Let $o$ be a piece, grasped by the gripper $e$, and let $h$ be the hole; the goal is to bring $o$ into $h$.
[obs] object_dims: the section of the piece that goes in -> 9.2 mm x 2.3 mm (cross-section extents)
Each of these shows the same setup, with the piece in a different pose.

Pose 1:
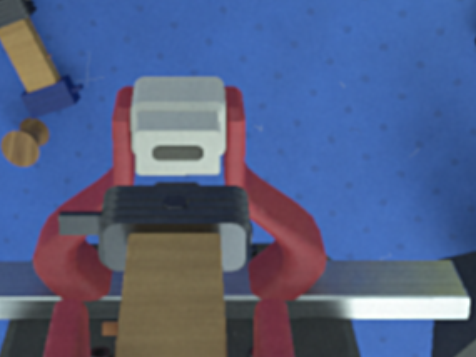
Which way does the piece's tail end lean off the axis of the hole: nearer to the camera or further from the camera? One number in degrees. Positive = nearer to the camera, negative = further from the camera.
0.0
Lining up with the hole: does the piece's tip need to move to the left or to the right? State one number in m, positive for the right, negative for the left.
0.0000
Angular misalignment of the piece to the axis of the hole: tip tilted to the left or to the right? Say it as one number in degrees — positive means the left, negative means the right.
0.0
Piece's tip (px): (176, 187)
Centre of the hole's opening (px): (177, 153)

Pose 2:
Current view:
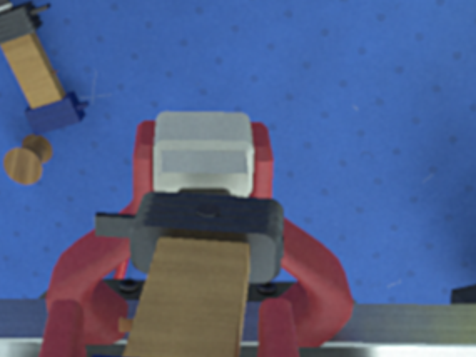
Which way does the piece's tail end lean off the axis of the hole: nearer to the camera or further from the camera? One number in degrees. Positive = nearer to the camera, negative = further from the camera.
+3.0
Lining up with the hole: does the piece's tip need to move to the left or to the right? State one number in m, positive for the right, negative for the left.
-0.0023
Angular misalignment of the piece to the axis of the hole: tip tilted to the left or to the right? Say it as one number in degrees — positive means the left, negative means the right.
-7.3
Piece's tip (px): (215, 198)
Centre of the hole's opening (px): (203, 195)

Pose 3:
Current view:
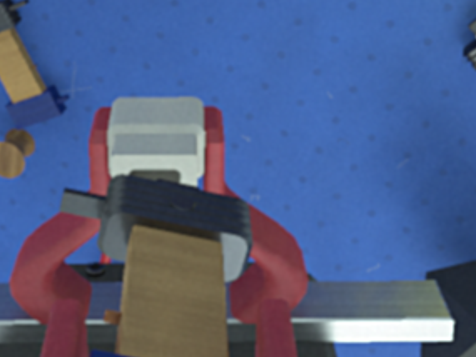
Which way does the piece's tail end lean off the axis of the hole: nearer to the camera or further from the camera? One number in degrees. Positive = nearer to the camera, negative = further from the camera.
0.0
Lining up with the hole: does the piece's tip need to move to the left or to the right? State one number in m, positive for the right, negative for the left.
-0.0043
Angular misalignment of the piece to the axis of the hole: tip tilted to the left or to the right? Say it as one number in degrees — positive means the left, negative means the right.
-0.3
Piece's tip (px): (176, 187)
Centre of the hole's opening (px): (154, 177)

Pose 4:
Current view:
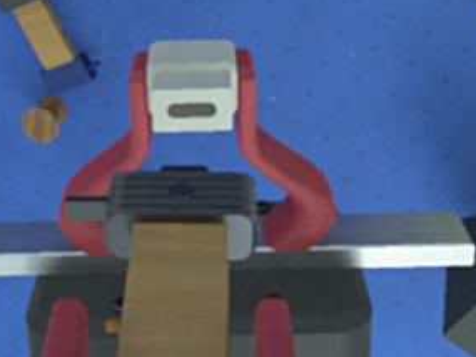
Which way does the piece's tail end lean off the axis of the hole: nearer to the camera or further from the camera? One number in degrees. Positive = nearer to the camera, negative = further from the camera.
-4.1
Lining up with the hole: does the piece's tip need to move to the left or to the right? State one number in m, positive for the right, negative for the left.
+0.0012
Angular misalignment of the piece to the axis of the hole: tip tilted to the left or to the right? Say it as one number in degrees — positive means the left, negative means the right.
-1.2
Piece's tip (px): (184, 169)
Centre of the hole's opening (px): (191, 110)

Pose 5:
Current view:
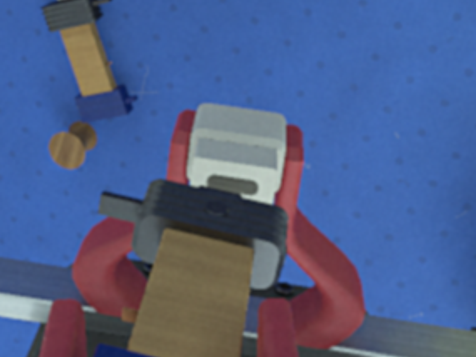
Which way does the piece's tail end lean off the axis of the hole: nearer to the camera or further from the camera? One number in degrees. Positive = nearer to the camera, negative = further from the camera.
0.0
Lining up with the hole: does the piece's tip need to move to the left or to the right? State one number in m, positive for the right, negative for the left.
+0.0022
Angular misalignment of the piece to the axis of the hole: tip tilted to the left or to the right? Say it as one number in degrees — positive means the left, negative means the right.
-2.1
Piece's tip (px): (219, 194)
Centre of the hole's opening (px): (232, 185)
